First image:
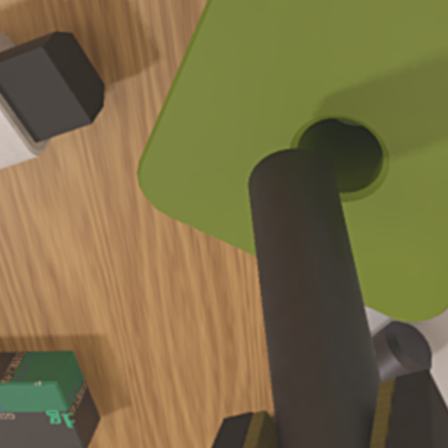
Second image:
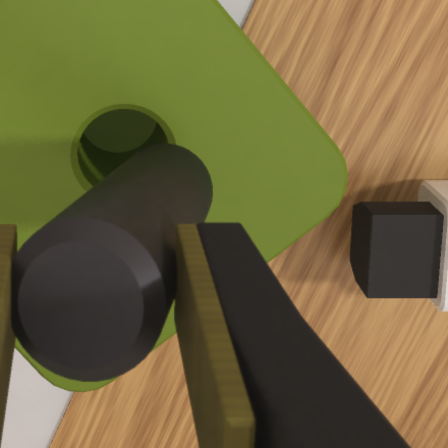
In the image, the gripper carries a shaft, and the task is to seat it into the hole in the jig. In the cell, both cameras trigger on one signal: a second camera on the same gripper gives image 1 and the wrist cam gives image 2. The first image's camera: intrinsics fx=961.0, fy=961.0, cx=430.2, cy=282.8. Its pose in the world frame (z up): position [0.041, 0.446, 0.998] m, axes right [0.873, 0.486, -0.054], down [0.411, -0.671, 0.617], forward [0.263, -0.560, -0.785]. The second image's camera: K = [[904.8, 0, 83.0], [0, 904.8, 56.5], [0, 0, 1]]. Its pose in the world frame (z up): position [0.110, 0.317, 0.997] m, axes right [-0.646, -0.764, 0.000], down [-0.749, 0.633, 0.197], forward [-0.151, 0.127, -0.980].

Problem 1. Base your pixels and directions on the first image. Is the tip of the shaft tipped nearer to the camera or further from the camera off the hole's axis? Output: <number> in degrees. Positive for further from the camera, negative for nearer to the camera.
-1
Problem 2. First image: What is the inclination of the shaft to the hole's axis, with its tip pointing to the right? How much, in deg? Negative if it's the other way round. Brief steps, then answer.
Tip at (291, 178)
50 mm back along its center line: (323, 367)
If it were straight, that would be at (236, 350)
The difference has a component of 88.3 px to the right
At about 6.47 px/mm, that's 88.3 / 6.47 = 13.6 mm
Its rear end leans asin(13.6 / 50) = 16° that way, so its tip points to the left
Answer: -16
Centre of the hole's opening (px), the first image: (339, 159)
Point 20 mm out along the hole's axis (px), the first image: (325, 215)
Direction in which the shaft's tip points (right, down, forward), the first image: [-0.20, -0.68, 0.71]
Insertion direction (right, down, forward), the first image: [0.05, -0.62, 0.79]
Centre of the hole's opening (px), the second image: (123, 155)
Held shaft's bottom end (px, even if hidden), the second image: (166, 188)
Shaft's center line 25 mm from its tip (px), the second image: (147, 213)
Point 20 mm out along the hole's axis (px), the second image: (129, 191)
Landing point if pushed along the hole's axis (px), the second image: (162, 173)
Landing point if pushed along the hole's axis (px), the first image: (298, 155)
